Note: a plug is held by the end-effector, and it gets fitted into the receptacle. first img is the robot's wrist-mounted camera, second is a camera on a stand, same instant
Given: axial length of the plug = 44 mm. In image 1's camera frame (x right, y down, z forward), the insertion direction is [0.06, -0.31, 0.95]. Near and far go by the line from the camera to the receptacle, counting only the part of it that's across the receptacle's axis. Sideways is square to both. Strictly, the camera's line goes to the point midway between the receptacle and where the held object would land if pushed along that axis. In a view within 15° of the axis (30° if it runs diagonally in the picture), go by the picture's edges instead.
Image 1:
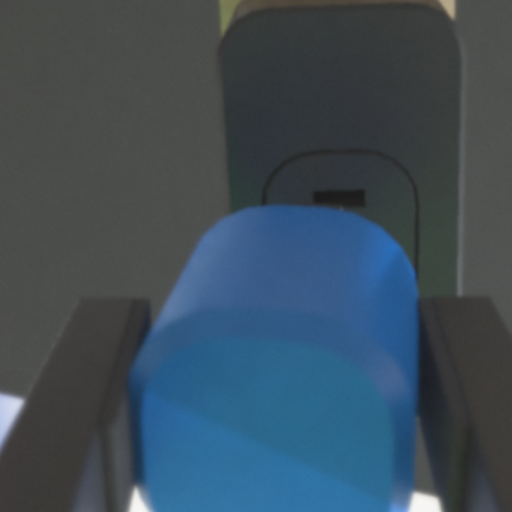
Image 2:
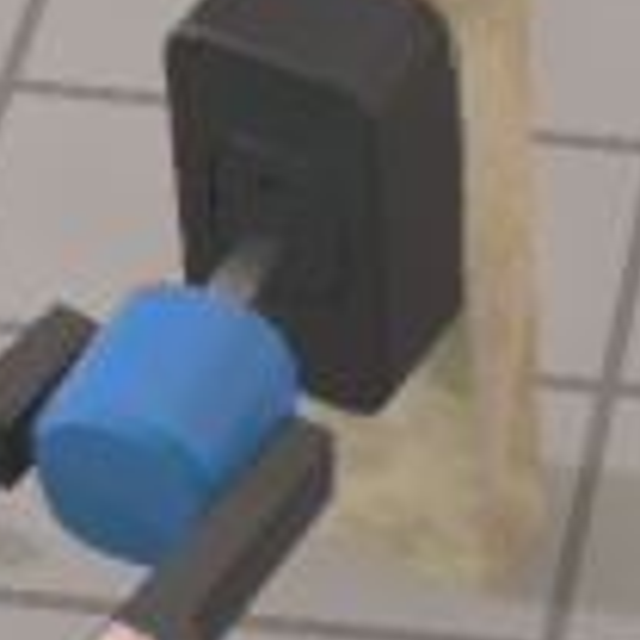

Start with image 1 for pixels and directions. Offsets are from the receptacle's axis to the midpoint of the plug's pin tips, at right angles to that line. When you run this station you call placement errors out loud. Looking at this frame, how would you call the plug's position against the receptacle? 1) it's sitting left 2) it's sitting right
1
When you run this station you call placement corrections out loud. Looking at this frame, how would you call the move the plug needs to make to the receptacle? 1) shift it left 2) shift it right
2
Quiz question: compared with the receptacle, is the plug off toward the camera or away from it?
Toward it
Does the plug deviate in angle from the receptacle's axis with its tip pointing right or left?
Right
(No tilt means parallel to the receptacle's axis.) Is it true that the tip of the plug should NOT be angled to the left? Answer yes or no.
no
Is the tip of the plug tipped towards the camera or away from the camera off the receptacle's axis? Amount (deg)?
Away, 0.6 deg
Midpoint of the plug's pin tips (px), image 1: x=317, y=251
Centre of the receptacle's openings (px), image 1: x=340, y=240
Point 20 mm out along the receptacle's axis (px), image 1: x=344, y=309
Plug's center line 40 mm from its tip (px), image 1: x=272, y=431
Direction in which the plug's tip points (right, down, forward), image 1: [0.17, -0.31, 0.94]
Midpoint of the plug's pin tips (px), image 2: x=270, y=272
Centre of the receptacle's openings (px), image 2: x=277, y=222
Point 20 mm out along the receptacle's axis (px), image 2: x=198, y=314
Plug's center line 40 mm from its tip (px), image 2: x=134, y=475
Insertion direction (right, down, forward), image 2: [0.44, -0.58, 0.68]
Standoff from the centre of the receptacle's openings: 7.2 mm
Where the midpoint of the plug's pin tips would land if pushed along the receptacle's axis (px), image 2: x=298, y=239
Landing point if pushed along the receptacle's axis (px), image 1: x=317, y=229
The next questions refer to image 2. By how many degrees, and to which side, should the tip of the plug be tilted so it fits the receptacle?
5.5° to the right
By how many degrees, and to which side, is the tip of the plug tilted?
5.5° to the left
